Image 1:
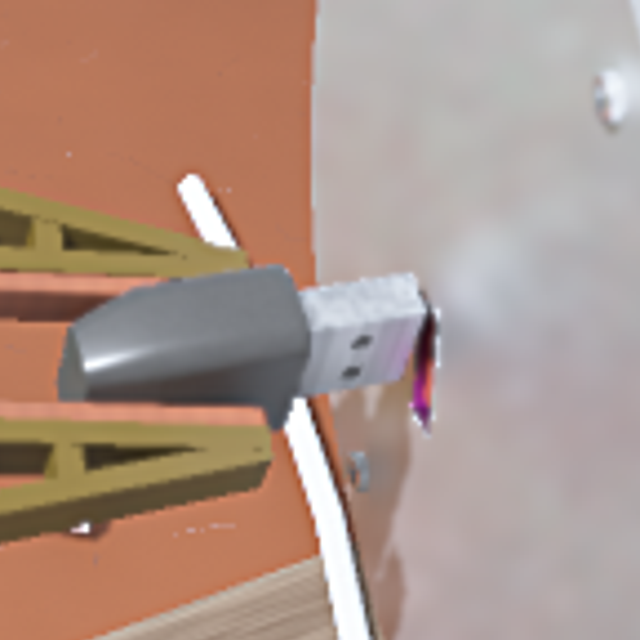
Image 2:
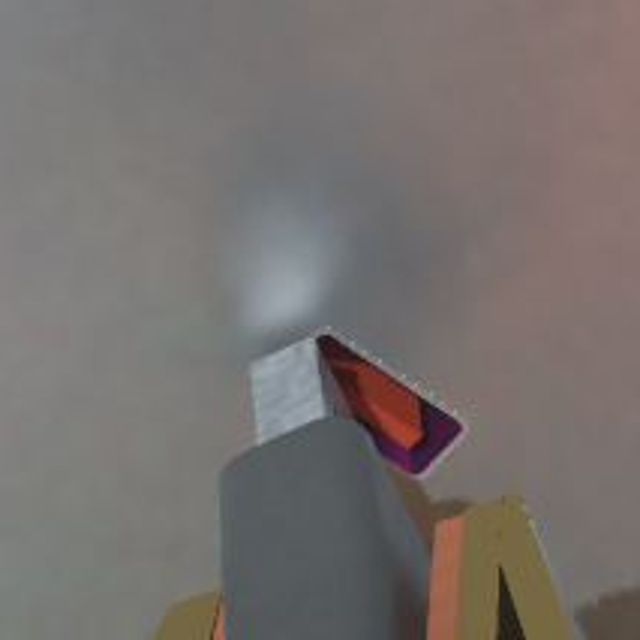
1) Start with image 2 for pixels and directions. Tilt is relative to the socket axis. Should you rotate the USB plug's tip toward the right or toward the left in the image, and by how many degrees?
Toward the right, 4°
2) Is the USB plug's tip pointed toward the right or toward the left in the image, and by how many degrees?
Toward the left, 4°
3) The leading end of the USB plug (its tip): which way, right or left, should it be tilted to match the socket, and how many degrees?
Right, 4°
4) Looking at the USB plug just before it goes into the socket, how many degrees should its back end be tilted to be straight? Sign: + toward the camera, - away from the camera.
-2°
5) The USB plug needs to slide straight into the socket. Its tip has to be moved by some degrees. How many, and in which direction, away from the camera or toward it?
2 degrees, toward the camera.
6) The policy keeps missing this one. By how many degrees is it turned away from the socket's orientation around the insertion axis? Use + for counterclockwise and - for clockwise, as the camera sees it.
-27°
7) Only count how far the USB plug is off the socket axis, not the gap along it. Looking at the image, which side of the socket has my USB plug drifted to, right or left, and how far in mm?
Left, 3.7 mm
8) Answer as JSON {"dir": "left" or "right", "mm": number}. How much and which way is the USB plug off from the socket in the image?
{"dir": "left", "mm": 3.7}
